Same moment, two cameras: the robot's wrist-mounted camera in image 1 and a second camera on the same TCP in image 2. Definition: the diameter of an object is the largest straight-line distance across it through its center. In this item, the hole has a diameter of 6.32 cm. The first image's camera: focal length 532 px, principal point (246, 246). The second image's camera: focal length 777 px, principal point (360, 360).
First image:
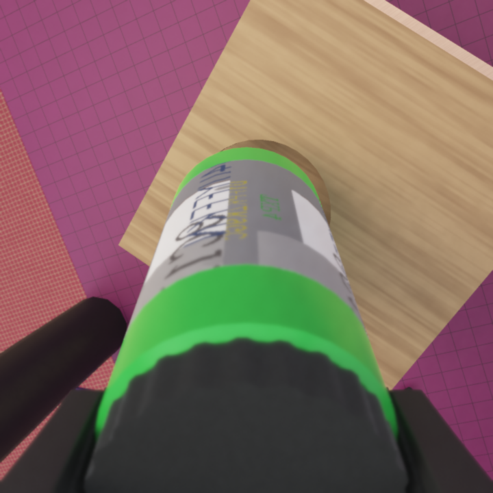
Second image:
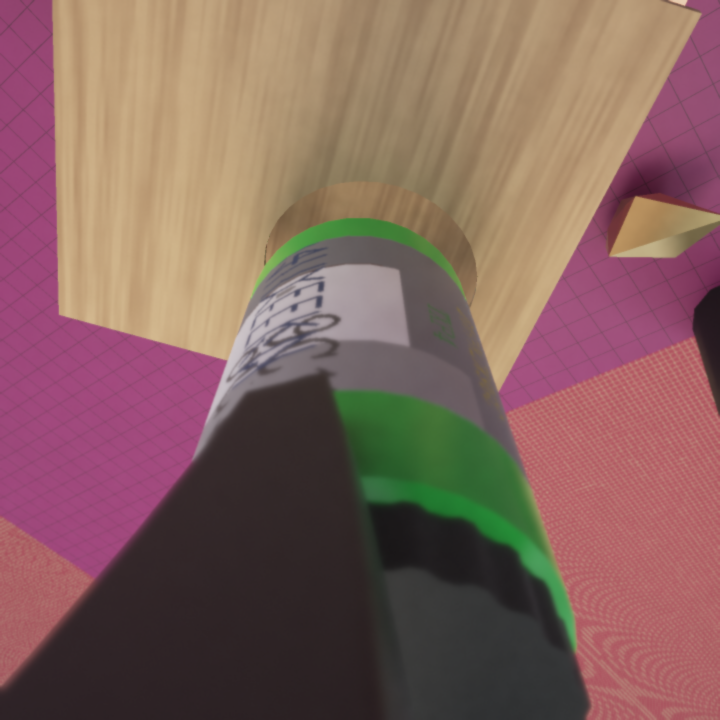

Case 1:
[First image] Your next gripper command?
Swing the gripped part's tail end 13° left and 11° up in the image, pivoting on its leading end. Then push it straight in.
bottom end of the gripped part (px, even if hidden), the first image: (246, 219)
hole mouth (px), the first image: (258, 212)
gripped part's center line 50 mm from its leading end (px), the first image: (246, 279)
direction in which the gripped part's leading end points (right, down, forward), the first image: [0.00, -0.43, 0.90]
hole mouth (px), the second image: (369, 277)
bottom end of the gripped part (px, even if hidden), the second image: (358, 322)
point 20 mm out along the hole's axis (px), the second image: (360, 319)
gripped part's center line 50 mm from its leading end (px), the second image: (357, 410)
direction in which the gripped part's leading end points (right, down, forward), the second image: [0.00, -0.43, 0.90]
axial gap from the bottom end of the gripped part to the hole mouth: 20.1 mm
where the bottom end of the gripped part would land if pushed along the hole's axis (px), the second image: (366, 279)
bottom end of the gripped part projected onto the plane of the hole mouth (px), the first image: (257, 210)
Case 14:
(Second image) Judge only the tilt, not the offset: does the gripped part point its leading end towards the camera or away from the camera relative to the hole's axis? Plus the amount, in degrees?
away, 17°
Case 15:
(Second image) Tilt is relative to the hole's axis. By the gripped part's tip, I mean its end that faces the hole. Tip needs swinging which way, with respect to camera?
Toward the camera.
